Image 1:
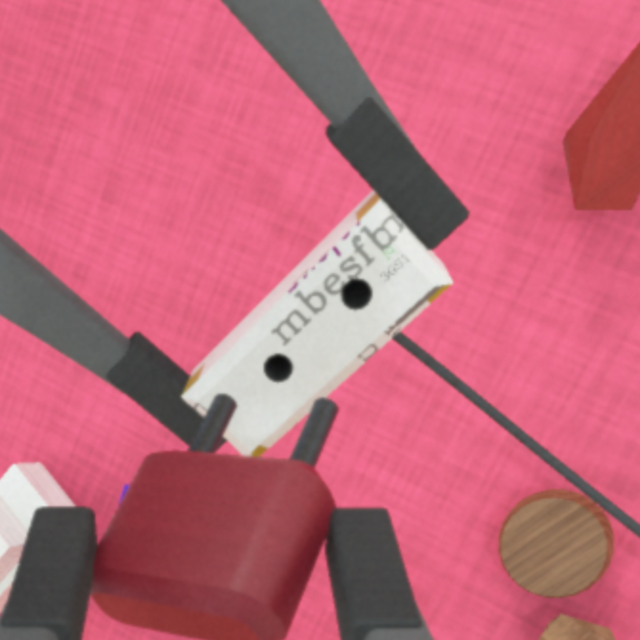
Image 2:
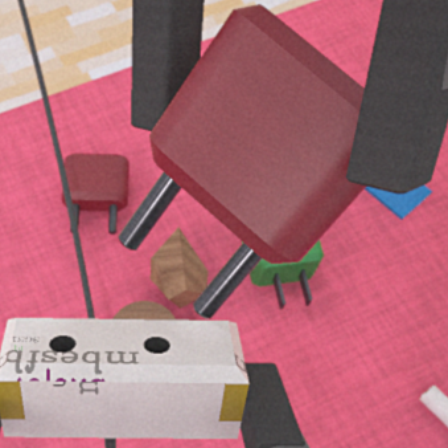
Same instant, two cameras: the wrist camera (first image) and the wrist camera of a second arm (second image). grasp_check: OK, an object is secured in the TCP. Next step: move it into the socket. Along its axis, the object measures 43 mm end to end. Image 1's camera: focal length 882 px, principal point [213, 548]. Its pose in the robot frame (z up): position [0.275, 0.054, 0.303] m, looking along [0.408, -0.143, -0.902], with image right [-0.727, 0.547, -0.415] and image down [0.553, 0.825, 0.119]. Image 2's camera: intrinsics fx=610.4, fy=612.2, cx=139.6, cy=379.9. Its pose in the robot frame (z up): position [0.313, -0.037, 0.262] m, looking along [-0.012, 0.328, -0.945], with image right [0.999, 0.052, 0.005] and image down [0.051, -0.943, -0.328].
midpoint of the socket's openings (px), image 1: [316, 332]
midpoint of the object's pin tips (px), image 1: [275, 402]
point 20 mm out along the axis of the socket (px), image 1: [314, 366]
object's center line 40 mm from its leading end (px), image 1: [182, 601]
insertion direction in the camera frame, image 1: [0.11, -0.49, 0.87]
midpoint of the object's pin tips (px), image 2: [163, 278]
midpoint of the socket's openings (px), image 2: [109, 344]
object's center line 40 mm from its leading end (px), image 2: [313, 83]
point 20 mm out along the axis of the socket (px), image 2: [109, 258]
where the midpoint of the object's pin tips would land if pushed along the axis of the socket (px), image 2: [159, 342]
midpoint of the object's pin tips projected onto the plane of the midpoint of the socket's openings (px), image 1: [280, 373]

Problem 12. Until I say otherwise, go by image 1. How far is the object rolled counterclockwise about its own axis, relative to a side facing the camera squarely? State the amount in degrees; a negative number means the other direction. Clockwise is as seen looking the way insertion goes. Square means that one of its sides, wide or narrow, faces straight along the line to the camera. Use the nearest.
34.4

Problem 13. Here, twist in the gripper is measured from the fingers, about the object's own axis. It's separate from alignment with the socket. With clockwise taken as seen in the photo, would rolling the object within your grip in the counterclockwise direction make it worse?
Yes

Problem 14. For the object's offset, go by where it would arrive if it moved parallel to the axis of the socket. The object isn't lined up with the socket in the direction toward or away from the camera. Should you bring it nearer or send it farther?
Nearer

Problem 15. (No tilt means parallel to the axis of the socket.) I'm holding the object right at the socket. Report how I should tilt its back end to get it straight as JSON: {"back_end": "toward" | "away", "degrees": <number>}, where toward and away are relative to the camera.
{"back_end": "toward", "degrees": 31.6}

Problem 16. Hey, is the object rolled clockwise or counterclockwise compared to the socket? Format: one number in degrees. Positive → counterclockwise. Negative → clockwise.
-32.0

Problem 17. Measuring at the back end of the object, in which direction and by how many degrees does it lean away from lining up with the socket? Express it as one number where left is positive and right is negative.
+14.8°

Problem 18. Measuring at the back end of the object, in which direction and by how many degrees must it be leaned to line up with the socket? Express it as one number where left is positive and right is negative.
-14.8°

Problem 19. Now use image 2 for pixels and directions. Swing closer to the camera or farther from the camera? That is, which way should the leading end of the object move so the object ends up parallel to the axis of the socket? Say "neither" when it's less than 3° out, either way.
farther

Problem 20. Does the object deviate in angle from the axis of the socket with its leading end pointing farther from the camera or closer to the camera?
closer
